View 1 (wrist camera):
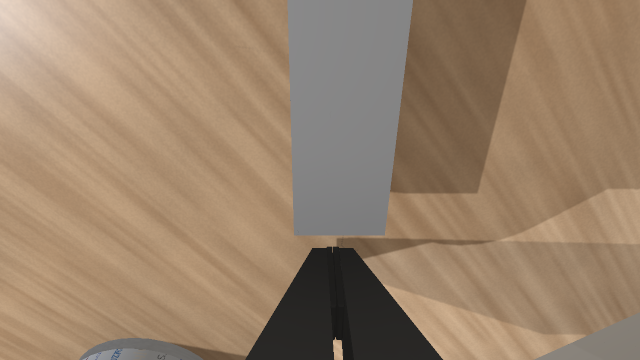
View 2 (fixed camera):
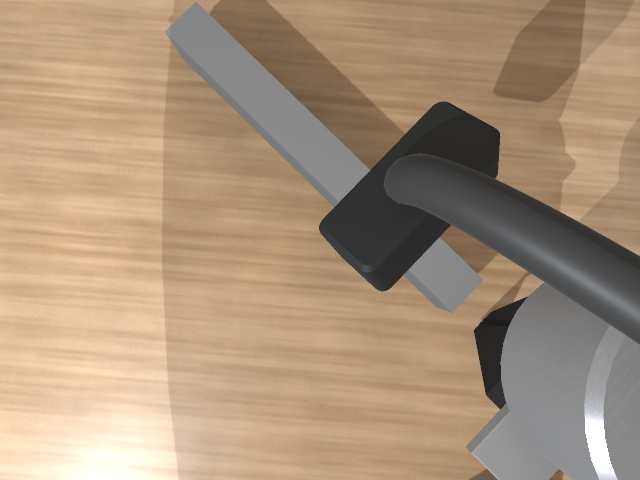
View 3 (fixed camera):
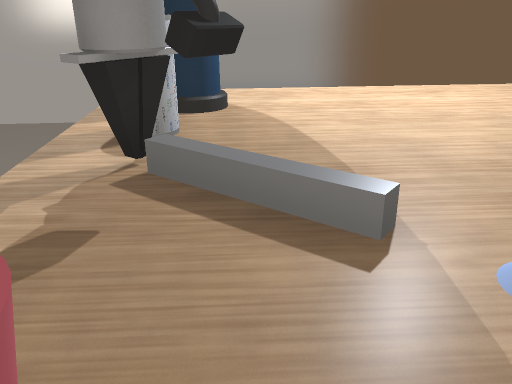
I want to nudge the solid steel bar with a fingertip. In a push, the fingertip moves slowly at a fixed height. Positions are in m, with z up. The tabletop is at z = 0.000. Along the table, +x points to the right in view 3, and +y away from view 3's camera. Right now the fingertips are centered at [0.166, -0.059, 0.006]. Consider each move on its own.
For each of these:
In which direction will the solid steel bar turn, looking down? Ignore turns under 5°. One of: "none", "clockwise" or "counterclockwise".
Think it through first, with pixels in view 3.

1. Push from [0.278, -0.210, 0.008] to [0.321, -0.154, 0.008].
Center of mass: [252, 177]
Path: [267, 229] to [326, 192]
Looking along the push, its line passes 0.051 m right of the center of mass.
Pushing on the right turns it counterclockwise.
Answer: counterclockwise

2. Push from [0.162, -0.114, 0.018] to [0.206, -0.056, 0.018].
Center of mass: [252, 177]
Path: [111, 163] to [180, 142]
Looking along the push, its line passes 0.100 m left of the center of mass.
Pushing on the left turns it clockwise.
Answer: clockwise

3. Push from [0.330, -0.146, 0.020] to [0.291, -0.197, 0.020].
Center of mass: [252, 177]
Path: [339, 173] to [288, 202]
Looking along the push, its line passes 0.053 m left of the center of mass.
Pushing on the left turns it clockwise.
Answer: clockwise
